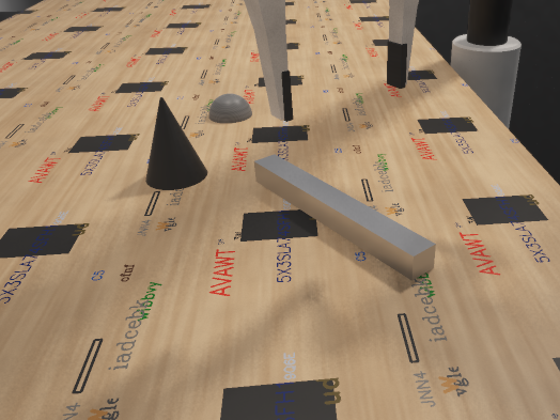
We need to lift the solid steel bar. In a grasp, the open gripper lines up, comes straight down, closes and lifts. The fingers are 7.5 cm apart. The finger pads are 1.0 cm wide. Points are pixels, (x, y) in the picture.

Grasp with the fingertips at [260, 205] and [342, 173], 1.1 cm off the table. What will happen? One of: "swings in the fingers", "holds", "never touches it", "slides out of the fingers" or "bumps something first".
holds
